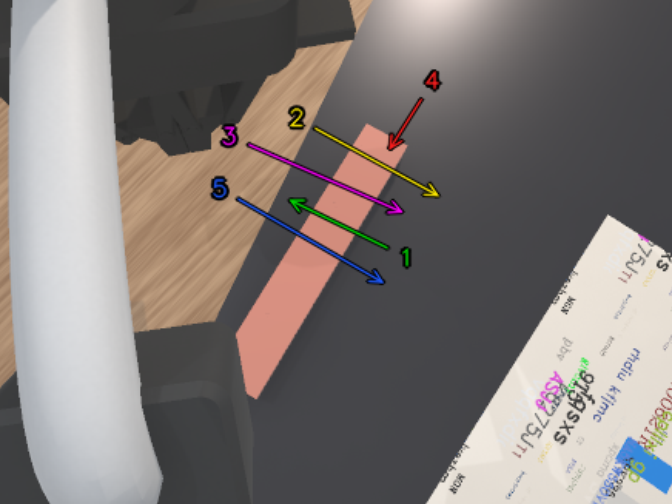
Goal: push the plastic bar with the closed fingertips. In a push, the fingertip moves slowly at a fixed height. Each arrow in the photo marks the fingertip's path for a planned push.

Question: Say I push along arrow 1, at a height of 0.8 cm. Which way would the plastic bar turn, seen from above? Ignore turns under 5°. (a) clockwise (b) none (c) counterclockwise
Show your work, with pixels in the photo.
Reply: The push goes from (387, 247) to (290, 200).
In the photo, it goes mostly left.
The center of mass is at (313, 256).
The push's line passes above the center of mass.
Pushing left, above the center of mass, turns it counterclockwise.
Answer: c
